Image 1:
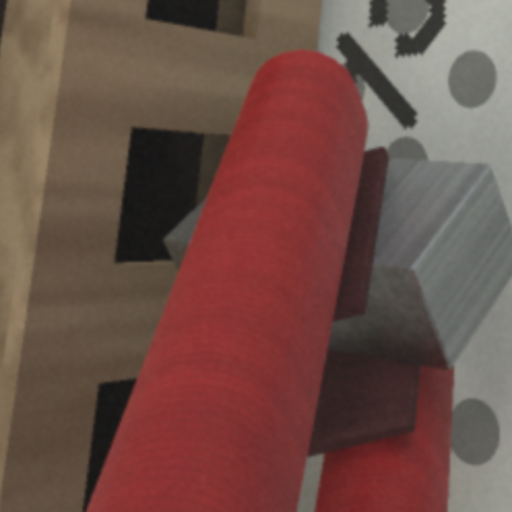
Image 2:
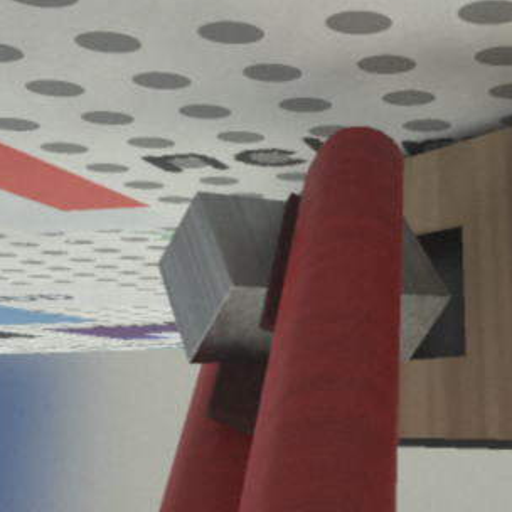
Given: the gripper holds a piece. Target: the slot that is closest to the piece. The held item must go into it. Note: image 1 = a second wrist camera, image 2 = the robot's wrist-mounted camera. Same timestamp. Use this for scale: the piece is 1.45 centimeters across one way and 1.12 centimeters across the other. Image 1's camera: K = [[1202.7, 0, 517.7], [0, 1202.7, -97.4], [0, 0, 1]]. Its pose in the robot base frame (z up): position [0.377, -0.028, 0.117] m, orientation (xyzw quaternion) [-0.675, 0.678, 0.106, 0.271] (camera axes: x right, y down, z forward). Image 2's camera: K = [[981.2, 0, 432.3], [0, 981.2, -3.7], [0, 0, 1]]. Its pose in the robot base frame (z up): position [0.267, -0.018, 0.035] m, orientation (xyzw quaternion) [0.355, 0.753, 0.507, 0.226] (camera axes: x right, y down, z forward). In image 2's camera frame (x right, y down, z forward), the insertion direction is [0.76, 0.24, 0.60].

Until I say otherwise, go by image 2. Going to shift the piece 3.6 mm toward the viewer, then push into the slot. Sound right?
No. That move goes the wrong way. Twist the piece 39° clockwise, as seen from its rear end. Shift the piece 3.6 mm away from the viewer. Then slide it straight in.
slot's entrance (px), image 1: x=184, y=196
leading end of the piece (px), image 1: x=229, y=236
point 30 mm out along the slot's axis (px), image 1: x=412, y=214
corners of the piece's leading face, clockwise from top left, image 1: x=161, y=239, x=253, y=150, x=290, y=234, x=204, y=328
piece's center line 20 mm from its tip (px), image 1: x=382, y=253
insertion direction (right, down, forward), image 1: [-0.86, 0.07, 0.51]
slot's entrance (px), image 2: x=430, y=291
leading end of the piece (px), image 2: x=406, y=286
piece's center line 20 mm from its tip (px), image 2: x=272, y=278
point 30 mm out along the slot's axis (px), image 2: x=234, y=278
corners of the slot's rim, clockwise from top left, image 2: x=398, y=235, x=462, y=221, x=466, y=356, x=398, y=360
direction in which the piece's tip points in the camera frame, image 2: [0.76, 0.22, 0.61]
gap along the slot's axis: 7.1 mm
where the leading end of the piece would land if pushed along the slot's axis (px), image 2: x=447, y=289
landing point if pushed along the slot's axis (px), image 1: x=180, y=231
